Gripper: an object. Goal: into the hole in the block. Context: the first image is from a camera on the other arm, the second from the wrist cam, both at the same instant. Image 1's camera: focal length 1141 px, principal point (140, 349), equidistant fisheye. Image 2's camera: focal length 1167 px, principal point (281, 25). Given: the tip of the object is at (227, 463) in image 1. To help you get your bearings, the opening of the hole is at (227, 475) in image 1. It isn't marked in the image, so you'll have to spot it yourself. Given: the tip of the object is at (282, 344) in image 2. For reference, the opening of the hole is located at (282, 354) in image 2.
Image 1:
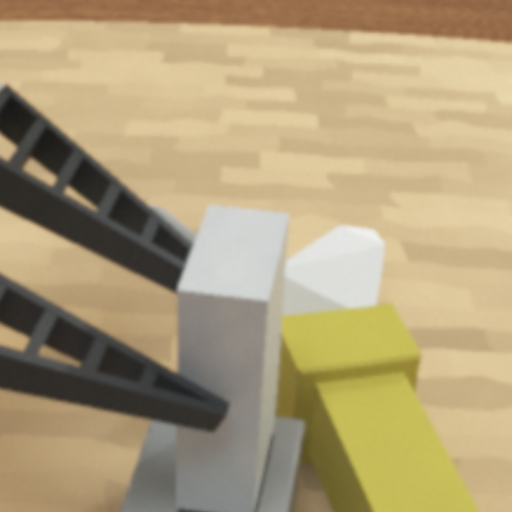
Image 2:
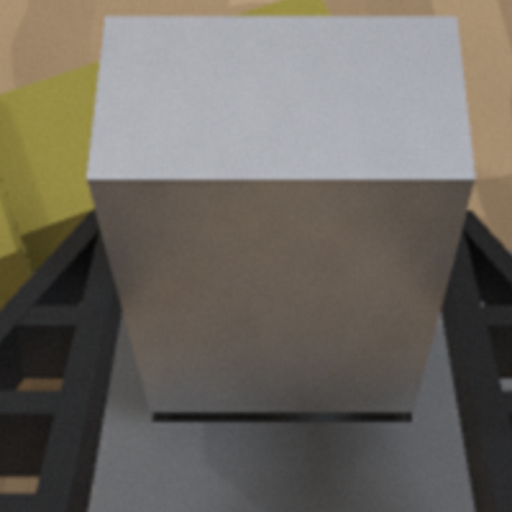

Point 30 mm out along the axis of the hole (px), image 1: (231, 385)
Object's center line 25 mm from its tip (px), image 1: (230, 388)
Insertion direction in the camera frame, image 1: [0.02, 0.79, 0.61]
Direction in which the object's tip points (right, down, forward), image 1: [0.01, 0.79, 0.61]
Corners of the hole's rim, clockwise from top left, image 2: (160, 292), (403, 292), (412, 422), (151, 422)
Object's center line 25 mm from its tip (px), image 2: (281, 268)
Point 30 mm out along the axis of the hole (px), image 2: (281, 265)
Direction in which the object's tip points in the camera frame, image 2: [0.00, 0.60, 0.80]
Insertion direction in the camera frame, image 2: [0.00, 0.60, 0.80]
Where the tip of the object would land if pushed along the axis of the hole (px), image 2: (282, 355)
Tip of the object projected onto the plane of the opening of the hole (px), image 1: (226, 475)

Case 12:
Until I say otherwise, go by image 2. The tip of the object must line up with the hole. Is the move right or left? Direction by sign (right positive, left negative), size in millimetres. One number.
0

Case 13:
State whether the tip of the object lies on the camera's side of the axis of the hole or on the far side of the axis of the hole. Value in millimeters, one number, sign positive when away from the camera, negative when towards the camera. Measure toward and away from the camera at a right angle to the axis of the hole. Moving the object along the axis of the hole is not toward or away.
0
